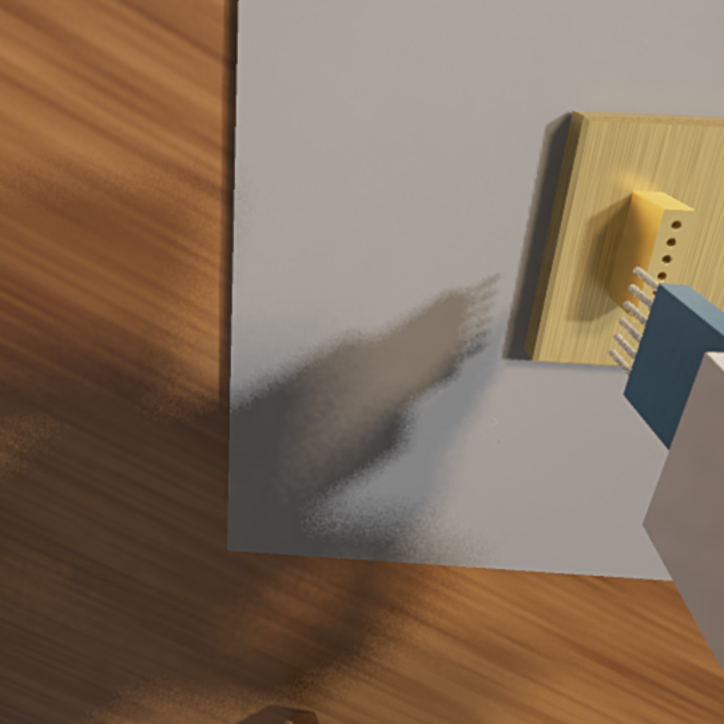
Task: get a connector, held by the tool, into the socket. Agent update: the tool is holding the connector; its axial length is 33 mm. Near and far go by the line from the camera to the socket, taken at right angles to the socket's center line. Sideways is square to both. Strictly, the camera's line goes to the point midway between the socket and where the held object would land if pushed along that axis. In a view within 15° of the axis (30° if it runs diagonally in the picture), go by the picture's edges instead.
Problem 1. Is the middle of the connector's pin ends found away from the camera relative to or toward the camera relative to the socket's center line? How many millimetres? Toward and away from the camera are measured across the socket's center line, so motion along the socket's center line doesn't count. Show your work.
Tip at (624, 312), socket at (664, 268)
Gap along the axis ≈ 3.6 mm
Pushed straight in, it lands at (612, 301)
Its miss has a component of 10.2 px toward the camera
Scale that way ≈ 6.32 px/mm
Offset = 10.2 / 6.32 = 1.6 mm
Answer: toward, 1.6 mm
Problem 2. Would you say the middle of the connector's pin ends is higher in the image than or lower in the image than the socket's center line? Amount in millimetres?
lower, 7.9 mm
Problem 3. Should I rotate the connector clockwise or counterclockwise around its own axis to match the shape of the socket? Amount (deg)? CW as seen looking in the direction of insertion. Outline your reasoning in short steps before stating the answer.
Across its tip, its midline runs from (611, 354) to (637, 268)
Matched to the socket, that would run from (612, 354) to (636, 268)
So it's rolled about 2° clockwise
Answer: counterclockwise, 2 deg
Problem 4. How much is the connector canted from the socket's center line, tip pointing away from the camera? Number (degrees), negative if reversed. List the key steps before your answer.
If it were straight, the connector would be seen about 36° from end-on
It's seen about 38° from end-on
Its rear end leans 38 - 36 = 2° away from the camera, so its tip points toward the camera
Answer: -2
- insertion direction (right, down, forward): [0.05, -0.36, 0.93]
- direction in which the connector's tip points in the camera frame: [0.04, -0.37, 0.93]
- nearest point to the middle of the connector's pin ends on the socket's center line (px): (679, 278)
